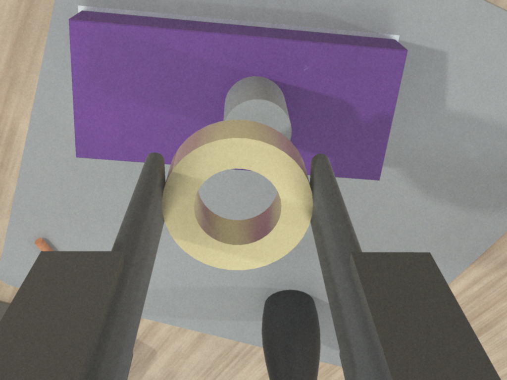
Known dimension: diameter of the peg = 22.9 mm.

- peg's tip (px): (257, 132)
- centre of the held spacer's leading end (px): (237, 185)
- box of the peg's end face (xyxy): [222, 99, 291, 163]
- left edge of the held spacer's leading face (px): (168, 187)
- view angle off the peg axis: 21 degrees
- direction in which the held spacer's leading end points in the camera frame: [-0.02, -0.46, 0.89]
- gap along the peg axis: 0.027 m
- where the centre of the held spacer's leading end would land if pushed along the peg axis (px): (238, 149)

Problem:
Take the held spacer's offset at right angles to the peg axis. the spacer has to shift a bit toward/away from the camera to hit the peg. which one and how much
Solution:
toward, 6 mm

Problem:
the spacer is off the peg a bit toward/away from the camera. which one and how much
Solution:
away, 6 mm

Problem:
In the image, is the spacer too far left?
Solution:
Yes

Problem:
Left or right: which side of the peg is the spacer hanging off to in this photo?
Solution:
left
